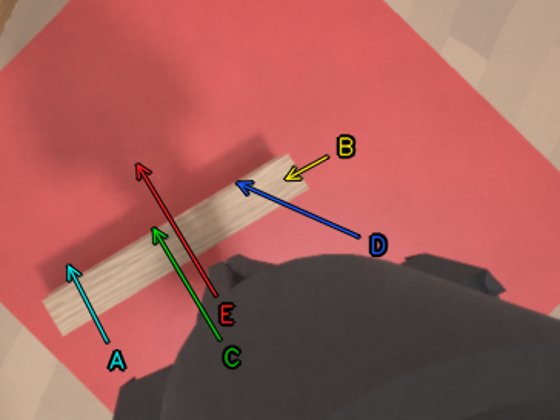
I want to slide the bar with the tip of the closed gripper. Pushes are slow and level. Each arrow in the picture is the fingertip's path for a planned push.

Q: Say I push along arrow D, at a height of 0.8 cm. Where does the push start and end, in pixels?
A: From (358, 236) to (238, 183)

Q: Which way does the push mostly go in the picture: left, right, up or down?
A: left

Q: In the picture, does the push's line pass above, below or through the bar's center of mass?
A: Above it

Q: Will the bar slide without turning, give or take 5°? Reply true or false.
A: false
